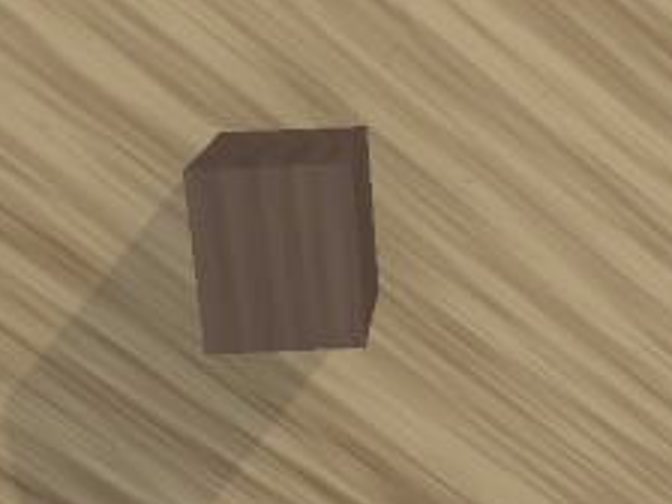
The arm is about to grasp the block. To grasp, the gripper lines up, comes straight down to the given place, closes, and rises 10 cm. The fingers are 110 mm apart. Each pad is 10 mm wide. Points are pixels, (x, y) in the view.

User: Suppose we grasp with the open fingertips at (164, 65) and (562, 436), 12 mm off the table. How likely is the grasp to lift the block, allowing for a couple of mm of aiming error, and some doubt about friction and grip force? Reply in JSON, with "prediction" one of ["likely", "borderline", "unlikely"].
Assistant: {"prediction": "borderline"}
